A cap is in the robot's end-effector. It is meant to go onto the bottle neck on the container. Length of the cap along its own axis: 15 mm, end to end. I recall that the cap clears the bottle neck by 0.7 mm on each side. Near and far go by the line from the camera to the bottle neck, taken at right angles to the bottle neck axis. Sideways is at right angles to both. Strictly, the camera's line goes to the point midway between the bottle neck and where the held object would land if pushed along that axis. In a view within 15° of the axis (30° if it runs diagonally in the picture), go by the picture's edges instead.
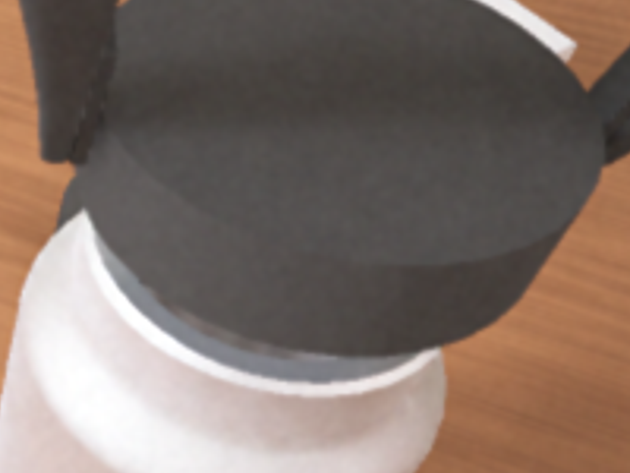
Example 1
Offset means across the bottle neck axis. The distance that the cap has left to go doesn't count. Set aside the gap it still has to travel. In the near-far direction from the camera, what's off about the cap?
It's too near the camera.

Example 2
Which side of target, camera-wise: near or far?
Near.

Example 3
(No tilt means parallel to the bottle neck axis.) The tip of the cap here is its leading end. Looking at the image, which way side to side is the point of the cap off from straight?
Right

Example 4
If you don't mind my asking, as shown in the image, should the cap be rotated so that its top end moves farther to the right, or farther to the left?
Its top end should move 1.8° farther to the right.
